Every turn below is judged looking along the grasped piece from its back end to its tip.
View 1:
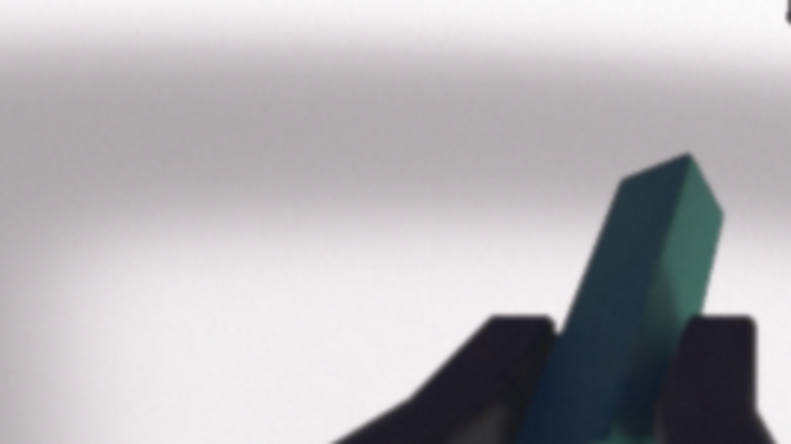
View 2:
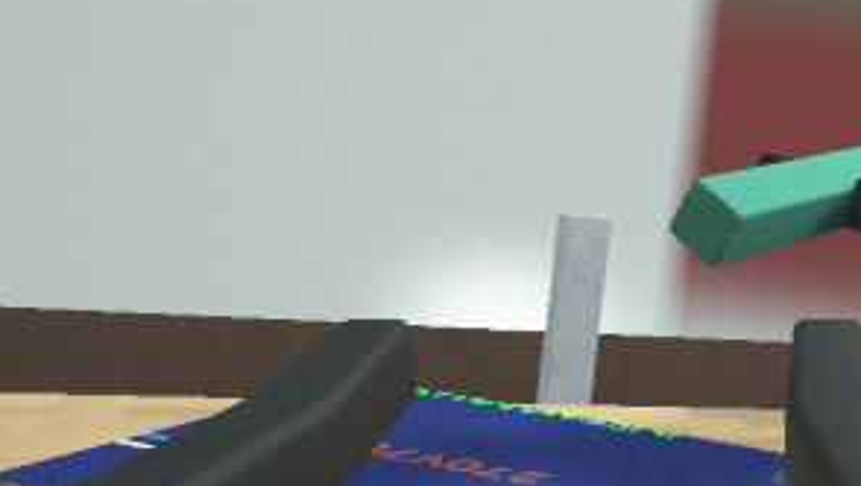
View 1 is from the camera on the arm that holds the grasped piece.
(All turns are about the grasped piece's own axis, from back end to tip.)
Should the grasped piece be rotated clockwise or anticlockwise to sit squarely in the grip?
clockwise
